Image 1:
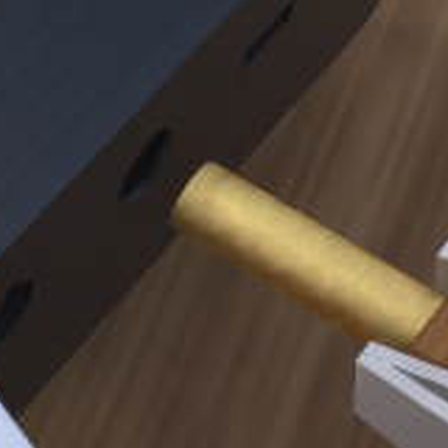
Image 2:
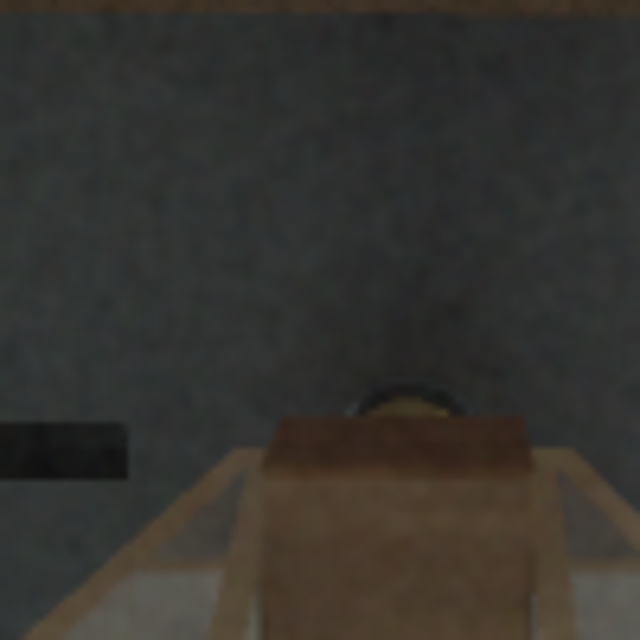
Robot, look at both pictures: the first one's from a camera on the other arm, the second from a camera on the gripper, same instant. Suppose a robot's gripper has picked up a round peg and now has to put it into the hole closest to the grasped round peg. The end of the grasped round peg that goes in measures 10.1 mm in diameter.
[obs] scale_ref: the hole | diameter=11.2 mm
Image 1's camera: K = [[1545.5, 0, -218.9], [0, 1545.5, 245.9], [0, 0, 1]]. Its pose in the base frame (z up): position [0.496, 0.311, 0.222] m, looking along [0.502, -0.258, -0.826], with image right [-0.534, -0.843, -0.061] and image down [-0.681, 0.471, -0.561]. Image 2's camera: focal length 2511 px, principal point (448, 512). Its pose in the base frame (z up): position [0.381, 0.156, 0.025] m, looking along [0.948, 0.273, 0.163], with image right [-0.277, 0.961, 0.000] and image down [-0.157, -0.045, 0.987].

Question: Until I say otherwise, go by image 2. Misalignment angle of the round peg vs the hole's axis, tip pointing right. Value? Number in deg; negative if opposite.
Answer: 0
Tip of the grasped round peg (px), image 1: (191, 194)
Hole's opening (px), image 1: (145, 166)
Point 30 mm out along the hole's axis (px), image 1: (346, 286)
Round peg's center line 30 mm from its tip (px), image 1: (398, 317)
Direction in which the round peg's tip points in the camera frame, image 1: [-0.74, -0.53, 0.41]
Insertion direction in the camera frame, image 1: [-0.75, -0.52, 0.41]
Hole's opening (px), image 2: (410, 450)
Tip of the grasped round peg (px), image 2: (408, 462)
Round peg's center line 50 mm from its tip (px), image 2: (399, 580)
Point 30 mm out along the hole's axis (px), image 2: (405, 508)
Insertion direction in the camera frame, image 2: [0.00, -0.16, 0.99]
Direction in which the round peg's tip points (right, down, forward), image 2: [0.00, -0.16, 0.99]
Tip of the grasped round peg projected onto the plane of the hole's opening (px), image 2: (409, 449)
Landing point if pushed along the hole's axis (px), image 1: (146, 166)
